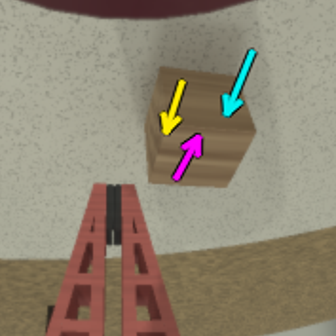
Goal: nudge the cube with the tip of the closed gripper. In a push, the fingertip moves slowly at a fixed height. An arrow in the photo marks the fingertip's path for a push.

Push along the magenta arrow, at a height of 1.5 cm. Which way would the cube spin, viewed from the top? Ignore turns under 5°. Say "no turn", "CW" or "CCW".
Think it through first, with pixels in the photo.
The push goes from [176, 177] to [198, 137].
In the photo, it goes mostly up.
The center of mass is at [194, 128]. Projected to the push's height, it's at [193, 122].
The push's line passes right of the center of mass.
Pushing up, right of the center of mass, turns it counterclockwise.
Answer: CCW
